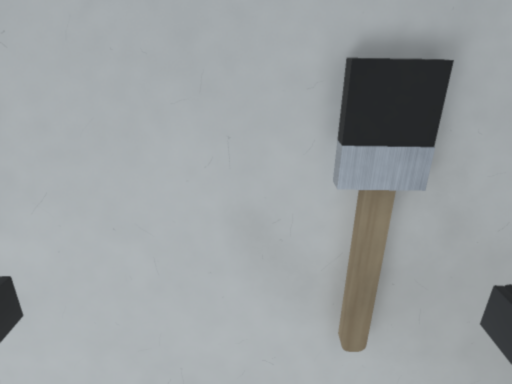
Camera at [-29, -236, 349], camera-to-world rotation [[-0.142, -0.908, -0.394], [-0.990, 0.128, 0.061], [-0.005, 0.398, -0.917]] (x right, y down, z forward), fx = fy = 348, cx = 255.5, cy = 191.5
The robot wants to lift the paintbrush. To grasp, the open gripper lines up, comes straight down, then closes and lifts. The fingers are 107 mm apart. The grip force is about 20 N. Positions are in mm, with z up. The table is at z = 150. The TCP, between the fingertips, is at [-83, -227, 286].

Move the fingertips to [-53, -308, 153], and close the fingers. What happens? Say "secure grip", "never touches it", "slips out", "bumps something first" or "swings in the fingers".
secure grip
